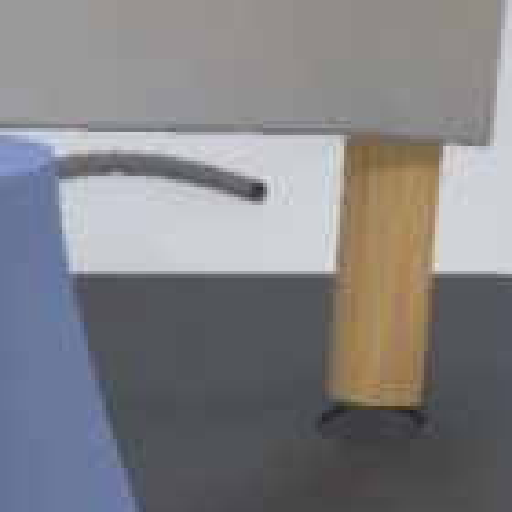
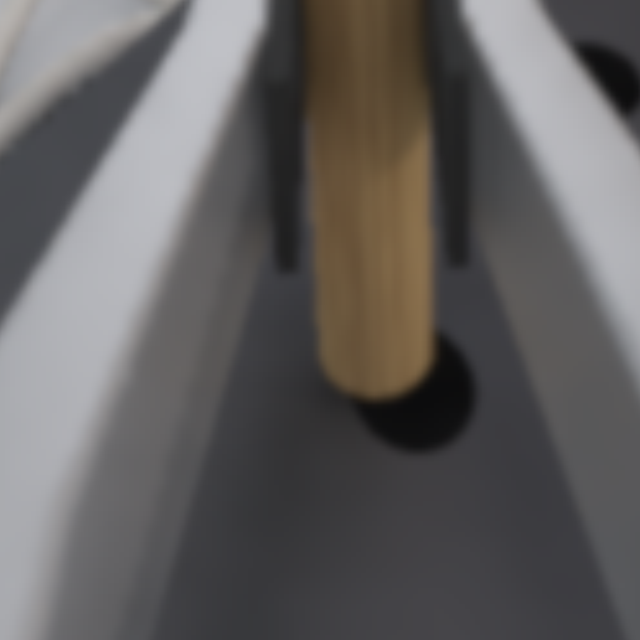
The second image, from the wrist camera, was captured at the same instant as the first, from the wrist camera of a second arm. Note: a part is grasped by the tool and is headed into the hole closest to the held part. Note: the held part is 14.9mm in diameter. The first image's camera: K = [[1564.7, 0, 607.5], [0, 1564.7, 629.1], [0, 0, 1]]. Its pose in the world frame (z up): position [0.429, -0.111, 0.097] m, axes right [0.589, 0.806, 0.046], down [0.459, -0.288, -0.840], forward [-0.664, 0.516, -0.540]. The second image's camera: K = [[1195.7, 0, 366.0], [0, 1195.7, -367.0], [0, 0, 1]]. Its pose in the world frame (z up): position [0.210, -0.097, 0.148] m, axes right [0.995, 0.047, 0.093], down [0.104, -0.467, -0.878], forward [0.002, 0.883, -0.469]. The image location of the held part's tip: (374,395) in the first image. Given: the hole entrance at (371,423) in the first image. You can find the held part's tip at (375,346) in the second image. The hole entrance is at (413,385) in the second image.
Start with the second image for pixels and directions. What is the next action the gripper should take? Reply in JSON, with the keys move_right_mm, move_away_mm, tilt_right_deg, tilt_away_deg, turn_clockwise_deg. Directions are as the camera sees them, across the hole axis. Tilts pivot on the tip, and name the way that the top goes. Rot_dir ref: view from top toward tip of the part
{"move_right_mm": 5.7, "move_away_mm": -2.6, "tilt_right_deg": 9, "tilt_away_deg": -10, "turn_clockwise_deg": 0}
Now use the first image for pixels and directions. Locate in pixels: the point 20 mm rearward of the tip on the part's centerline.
(383,270)
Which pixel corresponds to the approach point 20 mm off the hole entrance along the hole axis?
(367,303)
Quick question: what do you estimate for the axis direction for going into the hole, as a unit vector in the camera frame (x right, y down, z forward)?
[-0.05, 0.84, 0.54]
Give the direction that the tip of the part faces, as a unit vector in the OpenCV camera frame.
[-0.13, 0.93, 0.34]
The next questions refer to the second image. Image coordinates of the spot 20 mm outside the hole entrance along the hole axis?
(431,291)
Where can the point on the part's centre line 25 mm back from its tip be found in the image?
(370,191)
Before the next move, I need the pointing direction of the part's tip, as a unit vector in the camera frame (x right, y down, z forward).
[0.03, 0.96, 0.28]
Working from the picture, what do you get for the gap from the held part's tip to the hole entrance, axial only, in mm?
2
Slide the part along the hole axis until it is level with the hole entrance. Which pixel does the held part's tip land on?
(374,355)
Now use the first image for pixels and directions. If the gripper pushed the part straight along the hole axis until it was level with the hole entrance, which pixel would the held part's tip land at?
(374,406)
